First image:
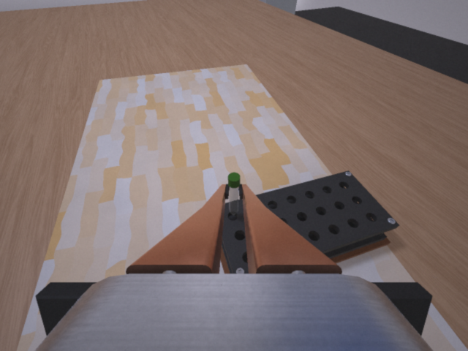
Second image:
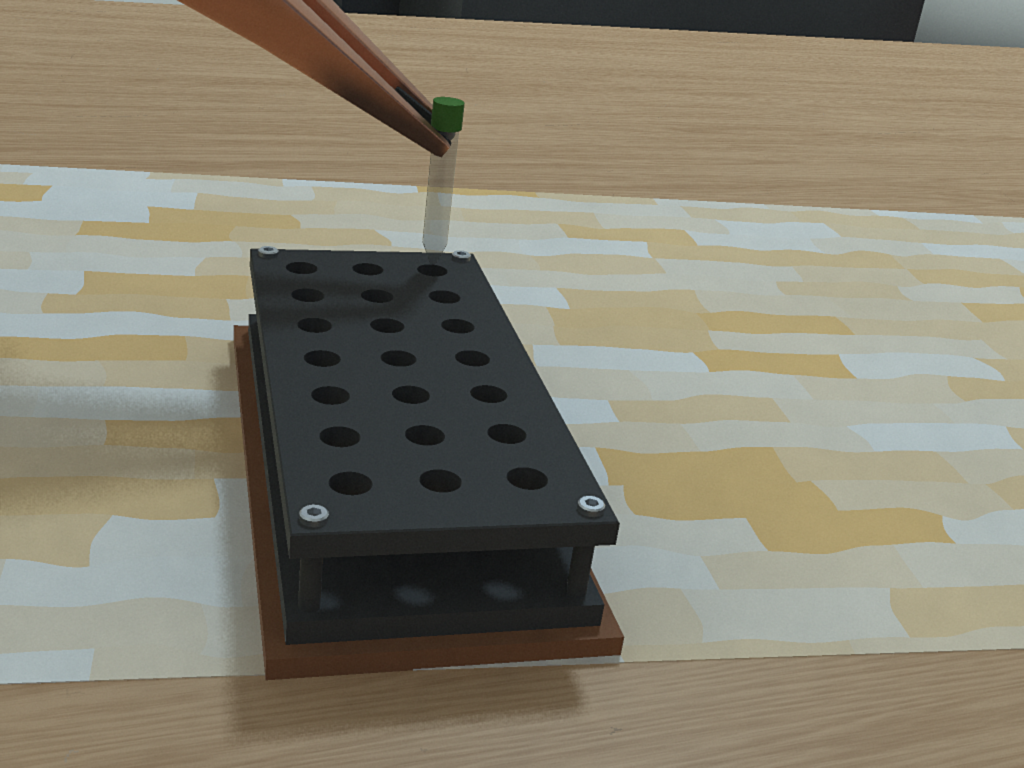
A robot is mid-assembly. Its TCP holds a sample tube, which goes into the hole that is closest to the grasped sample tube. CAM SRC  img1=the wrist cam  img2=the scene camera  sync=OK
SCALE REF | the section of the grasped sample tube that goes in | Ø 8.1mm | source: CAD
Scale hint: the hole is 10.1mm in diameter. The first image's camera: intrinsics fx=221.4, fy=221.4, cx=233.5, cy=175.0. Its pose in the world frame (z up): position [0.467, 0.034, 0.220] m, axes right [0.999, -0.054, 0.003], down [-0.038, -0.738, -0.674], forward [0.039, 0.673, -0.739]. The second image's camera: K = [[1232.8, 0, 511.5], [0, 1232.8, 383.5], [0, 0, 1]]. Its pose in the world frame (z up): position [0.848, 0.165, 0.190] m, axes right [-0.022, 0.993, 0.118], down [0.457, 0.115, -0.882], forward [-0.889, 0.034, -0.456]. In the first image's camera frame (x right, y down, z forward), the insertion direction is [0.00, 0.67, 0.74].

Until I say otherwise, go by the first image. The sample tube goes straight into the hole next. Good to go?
Not yet. Shift the sample tube 1 mm to the left. Then guide it straight in.

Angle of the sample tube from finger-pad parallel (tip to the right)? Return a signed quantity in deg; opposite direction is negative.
0
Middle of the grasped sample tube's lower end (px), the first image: (233,214)
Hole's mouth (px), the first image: (232,216)
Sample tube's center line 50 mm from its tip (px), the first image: (234,179)
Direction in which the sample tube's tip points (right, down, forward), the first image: [-0.01, 0.68, 0.74]
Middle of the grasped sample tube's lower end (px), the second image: (432,263)
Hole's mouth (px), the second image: (432,270)
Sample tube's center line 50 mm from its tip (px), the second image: (447,112)
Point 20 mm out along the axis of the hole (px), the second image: (437,212)
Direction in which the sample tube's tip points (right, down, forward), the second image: [-0.12, 0.88, 0.46]
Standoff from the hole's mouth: 3 mm
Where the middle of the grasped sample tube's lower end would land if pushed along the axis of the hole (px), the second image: (431,271)
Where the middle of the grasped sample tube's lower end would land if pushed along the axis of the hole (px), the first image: (233,216)
